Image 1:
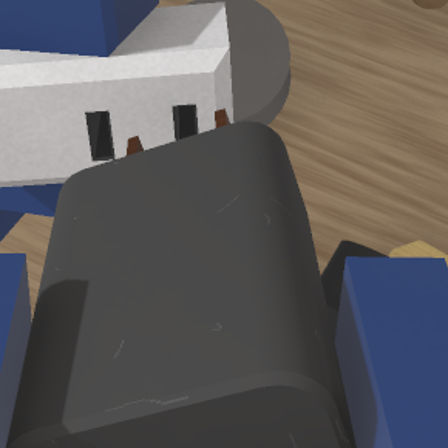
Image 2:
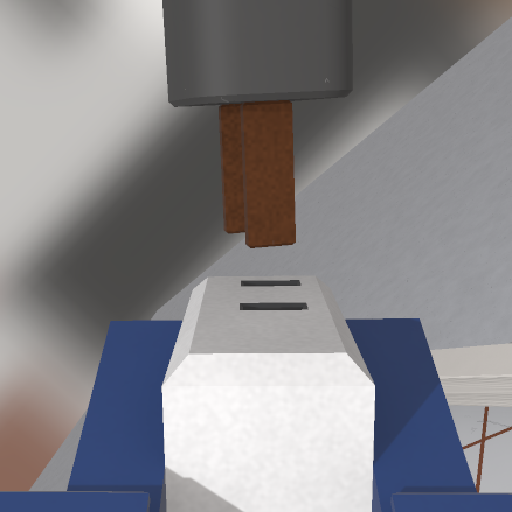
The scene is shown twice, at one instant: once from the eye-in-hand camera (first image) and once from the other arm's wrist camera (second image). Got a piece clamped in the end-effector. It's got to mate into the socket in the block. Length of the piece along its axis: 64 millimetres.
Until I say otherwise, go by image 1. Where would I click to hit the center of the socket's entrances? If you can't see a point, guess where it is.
(143, 133)

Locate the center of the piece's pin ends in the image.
(183, 141)

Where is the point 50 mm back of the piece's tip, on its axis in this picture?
(184, 381)

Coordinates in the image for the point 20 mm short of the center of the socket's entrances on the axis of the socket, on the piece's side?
(138, 207)

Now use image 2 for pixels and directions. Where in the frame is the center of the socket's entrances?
(271, 294)

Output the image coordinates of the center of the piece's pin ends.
(257, 238)

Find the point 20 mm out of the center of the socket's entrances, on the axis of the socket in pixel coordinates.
(271, 139)

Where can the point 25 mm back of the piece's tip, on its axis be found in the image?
(250, 49)

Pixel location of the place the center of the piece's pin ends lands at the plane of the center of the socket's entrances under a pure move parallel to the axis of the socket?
(258, 283)

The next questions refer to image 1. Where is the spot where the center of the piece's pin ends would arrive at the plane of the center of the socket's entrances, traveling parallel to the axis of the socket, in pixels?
(182, 119)

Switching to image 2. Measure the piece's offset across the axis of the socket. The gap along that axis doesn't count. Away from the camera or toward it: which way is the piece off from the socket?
away

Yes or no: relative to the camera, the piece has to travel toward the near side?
Yes

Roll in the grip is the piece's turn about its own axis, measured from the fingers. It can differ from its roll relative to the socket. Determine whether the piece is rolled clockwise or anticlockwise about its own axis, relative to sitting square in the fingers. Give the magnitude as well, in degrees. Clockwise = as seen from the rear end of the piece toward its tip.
anticlockwise, 19.8°

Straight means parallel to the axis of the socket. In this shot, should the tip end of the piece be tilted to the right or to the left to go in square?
It should be tilted to the left.

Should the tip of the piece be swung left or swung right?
It should be swung left.

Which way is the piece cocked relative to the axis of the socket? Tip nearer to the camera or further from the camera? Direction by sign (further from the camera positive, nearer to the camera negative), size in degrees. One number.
0.2

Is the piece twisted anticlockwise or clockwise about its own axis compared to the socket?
anticlockwise

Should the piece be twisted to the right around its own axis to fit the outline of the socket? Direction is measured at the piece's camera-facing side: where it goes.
no

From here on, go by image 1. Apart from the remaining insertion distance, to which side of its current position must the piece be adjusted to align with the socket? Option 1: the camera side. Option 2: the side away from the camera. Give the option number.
2
